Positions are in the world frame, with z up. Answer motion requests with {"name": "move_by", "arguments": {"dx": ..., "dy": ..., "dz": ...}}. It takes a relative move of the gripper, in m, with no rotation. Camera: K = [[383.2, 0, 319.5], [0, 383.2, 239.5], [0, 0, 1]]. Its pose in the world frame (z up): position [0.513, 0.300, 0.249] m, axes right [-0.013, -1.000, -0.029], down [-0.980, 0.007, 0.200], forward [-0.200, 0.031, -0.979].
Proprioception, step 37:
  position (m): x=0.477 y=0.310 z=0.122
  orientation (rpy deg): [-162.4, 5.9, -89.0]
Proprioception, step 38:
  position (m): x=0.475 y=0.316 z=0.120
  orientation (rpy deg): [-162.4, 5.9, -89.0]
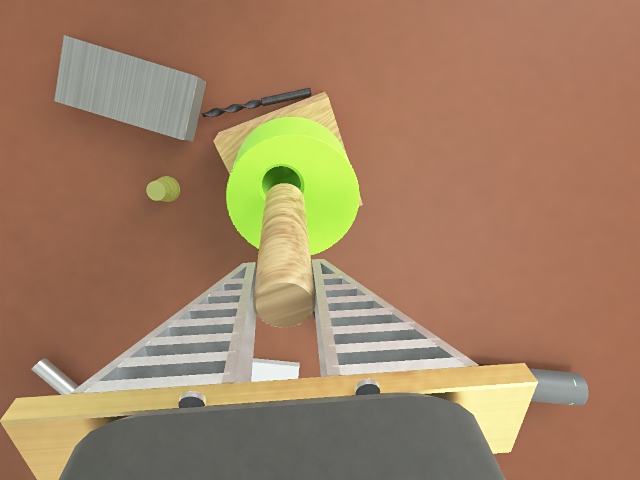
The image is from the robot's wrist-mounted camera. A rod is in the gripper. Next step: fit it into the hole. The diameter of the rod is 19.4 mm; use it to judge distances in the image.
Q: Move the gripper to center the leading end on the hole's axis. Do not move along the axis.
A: {"name": "move_by", "arguments": {"dx": 0.004, "dy": 0.001, "dz": 0.001}}
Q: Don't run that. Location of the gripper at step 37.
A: x=0.477 y=0.310 z=0.122
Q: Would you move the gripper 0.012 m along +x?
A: {"name": "move_by", "arguments": {"dx": 0.012, "dy": 0.000, "dz": 0.000}}
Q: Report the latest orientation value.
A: [-162.4, 5.9, -89.0]
